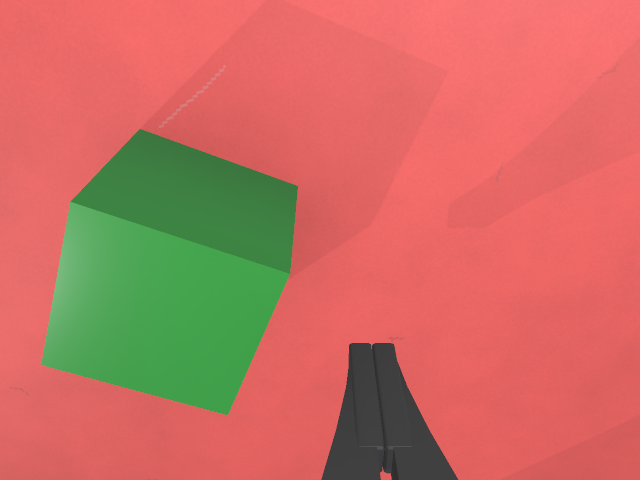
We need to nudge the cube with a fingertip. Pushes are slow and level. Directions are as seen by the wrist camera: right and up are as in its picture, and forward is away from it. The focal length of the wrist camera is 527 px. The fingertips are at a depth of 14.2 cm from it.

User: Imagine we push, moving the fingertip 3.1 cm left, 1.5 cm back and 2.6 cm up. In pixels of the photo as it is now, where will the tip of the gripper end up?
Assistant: (249, 260)

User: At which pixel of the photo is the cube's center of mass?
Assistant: (182, 266)

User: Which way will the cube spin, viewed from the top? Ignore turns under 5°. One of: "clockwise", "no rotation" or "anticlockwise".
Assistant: anticlockwise

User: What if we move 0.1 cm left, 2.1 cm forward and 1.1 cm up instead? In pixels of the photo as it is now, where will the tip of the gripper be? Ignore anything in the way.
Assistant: (362, 302)
